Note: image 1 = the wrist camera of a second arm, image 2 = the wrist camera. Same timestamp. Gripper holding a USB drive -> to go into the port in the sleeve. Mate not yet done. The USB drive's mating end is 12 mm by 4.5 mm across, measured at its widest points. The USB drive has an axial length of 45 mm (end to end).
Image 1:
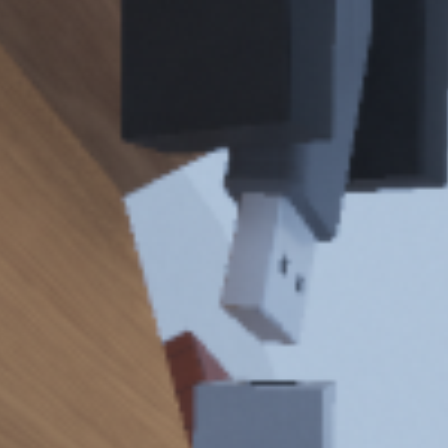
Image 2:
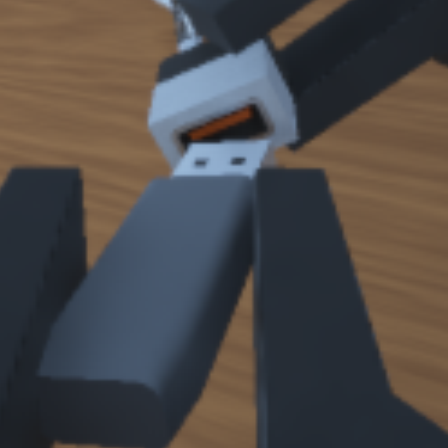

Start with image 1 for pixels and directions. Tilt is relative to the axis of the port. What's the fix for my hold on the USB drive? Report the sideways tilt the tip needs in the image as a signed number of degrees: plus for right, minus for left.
8.4°

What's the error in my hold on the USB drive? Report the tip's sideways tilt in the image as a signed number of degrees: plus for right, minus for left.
-8.4°

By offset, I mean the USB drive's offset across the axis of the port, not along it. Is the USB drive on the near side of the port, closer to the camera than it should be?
Yes

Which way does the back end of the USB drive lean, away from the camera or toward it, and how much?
Away from the camera, 13.4 degrees.

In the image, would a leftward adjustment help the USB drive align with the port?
No

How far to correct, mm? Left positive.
-1.3 mm

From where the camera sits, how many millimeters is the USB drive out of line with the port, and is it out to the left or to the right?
1.3 mm, to the left
